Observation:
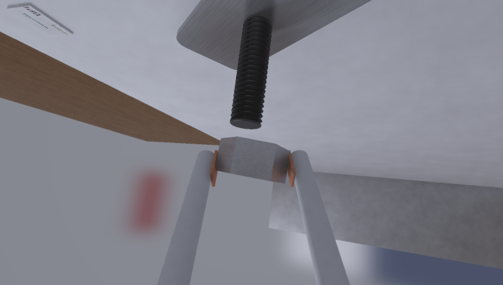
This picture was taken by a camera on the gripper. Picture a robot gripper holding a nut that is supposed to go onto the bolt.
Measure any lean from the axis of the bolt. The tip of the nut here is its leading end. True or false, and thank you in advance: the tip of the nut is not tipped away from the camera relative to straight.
True
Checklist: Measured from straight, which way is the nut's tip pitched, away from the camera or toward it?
The tip is pitched 3° toward the camera.
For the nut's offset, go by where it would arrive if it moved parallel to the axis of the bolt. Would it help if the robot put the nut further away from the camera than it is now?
Yes
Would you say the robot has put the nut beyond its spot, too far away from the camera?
No
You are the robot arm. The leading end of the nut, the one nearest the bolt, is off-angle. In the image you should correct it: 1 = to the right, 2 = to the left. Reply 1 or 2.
2
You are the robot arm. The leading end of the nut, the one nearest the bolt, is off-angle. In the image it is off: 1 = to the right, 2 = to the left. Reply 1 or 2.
1
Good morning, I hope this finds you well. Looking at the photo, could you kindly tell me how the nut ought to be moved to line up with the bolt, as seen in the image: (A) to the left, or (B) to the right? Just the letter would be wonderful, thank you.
A
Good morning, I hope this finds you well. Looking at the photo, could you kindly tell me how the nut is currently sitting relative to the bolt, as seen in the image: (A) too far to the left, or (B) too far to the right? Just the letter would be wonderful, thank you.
B
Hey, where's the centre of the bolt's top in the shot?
(245, 125)
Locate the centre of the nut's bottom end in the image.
(255, 144)
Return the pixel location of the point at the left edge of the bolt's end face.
(230, 123)
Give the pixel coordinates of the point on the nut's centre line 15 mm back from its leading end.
(250, 172)
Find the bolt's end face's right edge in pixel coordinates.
(260, 127)
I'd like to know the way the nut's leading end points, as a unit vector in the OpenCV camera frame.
[0.19, -0.97, 0.13]
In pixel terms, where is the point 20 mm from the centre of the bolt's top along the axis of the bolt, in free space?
(241, 157)
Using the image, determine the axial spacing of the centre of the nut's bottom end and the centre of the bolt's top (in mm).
14 mm
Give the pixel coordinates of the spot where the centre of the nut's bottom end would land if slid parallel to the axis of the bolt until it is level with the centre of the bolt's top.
(258, 118)
